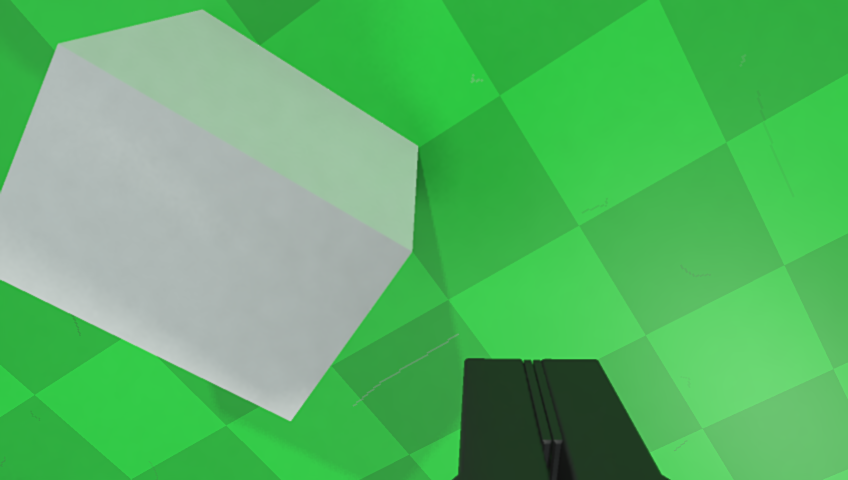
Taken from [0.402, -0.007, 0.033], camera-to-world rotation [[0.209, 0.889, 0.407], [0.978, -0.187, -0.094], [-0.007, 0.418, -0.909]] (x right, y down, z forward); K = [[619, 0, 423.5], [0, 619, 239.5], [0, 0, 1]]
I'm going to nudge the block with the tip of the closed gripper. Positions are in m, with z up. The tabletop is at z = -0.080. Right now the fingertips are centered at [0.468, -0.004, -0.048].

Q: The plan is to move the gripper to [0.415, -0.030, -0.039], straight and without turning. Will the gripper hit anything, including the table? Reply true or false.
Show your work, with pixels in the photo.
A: Path of the gripper's tip: [529, 387] to [262, 118]
Height above the table: 0.032 m to 0.041 m
After 0.022 m, a finger hits the block at [364, 311].
Answer: true

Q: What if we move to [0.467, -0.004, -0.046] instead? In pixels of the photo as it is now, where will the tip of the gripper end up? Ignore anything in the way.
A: [531, 392]

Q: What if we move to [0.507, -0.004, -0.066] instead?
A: [541, 476]

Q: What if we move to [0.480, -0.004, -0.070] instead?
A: [521, 364]

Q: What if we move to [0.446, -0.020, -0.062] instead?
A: [405, 252]
